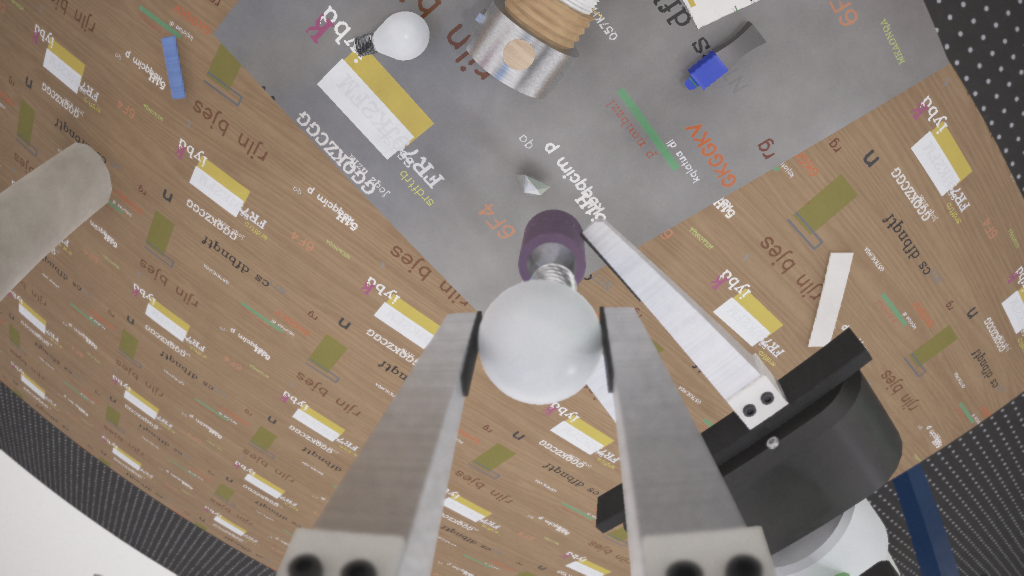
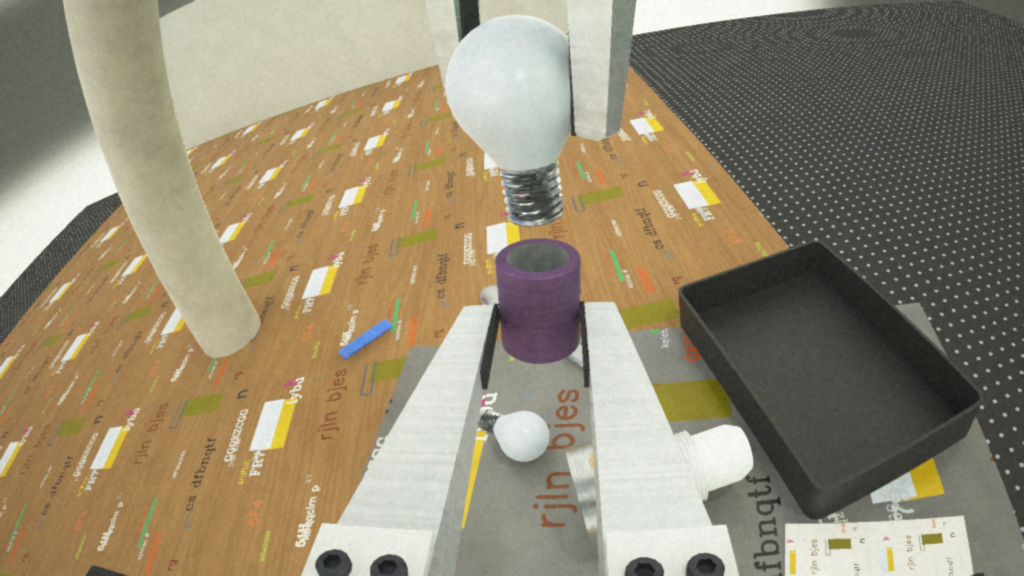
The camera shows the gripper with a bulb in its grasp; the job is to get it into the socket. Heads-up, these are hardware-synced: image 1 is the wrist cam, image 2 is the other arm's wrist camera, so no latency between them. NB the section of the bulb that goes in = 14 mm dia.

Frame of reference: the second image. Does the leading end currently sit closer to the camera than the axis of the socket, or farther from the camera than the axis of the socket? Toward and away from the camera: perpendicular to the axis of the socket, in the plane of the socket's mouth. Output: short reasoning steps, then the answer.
The second image: leading end at (535,215), socket at (537,256)
The first image: leading end at (553,283), socket at (551,265)
Let g be the gap along the axis, d the offset away from the second image's camera, and s the offset to the right in the second image
s ≈ 0.0 mm
In the second image it looks 9.9 mm out along the axis: 0.88 g + 0.48 d = 9.9
In the first image it looks 5.2 mm out along the axis: 0.38 g - 0.61 d - 0.69 s = 5.2
Solving: g = 11.9 mm, d = -1.1 mm
=> closer

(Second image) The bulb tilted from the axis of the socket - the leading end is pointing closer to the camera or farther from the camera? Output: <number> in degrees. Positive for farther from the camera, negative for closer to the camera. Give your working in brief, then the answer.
If it were straight, the bulb would be seen about 66° from end-on
It's seen about 67° from end-on
Its tail end leans 67 - 66 = 1° farther from the camera, so its leading end points closer to the camera
=> -1
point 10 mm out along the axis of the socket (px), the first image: (551,278)
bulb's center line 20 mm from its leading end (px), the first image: (545,317)
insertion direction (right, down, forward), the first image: [0.07, -0.41, 0.91]
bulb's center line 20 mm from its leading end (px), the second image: (524,135)
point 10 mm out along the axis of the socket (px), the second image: (536,220)
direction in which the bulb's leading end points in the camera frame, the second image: [0.14, 0.86, 0.49]
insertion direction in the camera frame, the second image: [0.05, 0.85, 0.52]
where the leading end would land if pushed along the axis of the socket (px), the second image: (537,258)
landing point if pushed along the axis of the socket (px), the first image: (554,268)
